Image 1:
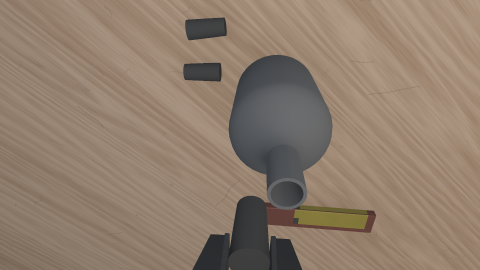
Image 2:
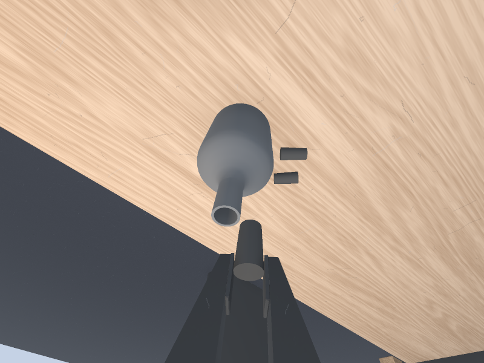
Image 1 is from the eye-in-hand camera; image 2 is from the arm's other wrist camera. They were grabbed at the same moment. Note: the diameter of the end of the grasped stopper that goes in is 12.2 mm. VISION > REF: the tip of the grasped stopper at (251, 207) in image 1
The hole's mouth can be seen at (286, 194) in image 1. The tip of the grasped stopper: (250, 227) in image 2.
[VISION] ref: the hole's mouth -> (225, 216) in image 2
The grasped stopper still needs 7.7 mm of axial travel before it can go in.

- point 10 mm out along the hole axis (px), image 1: (288, 211)
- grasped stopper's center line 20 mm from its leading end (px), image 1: (249, 250)
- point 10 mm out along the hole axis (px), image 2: (223, 230)
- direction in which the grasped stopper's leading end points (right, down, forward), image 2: [0.07, -0.58, 0.81]
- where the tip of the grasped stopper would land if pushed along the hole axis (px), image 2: (251, 216)
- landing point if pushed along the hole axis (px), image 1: (252, 194)

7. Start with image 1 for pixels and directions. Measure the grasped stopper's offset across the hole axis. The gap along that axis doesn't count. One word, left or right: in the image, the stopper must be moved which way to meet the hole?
right

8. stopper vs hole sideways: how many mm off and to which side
13.9 mm, left

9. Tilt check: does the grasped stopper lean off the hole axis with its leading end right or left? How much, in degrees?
0 degrees
